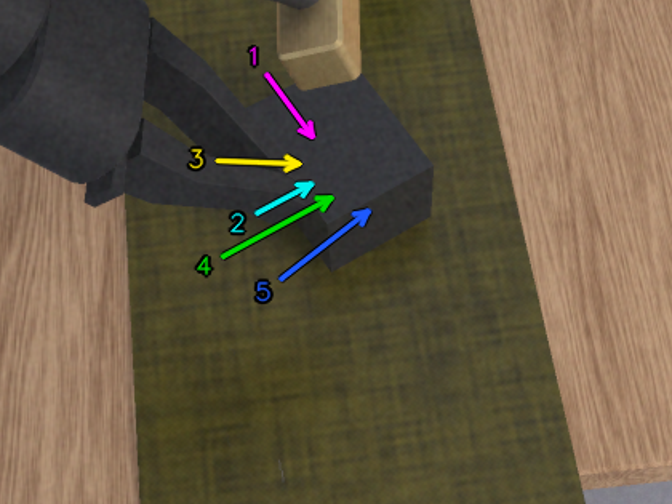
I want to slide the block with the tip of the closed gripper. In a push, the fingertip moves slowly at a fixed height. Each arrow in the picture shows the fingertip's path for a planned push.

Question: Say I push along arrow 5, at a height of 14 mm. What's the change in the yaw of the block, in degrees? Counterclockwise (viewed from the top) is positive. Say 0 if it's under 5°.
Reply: 37
